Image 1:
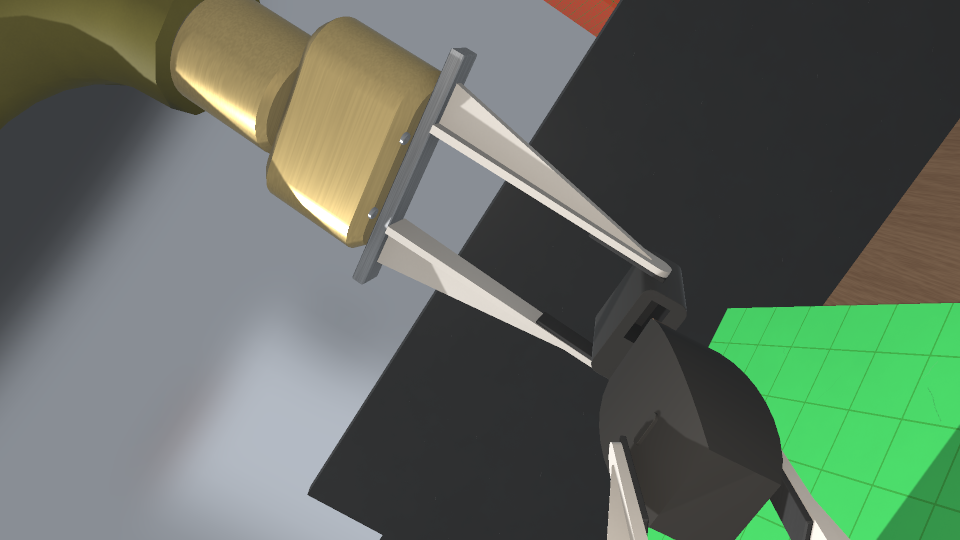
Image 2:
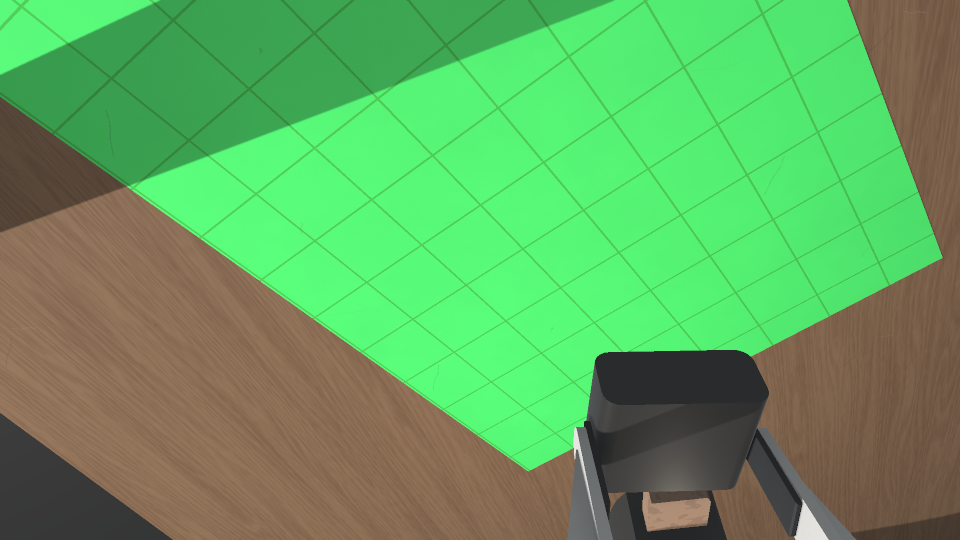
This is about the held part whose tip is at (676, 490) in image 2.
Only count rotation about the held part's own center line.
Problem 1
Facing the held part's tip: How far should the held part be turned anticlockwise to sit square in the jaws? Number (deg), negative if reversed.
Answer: -28

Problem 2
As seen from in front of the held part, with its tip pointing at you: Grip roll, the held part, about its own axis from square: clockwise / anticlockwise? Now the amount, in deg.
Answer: Anticlockwise, 28°
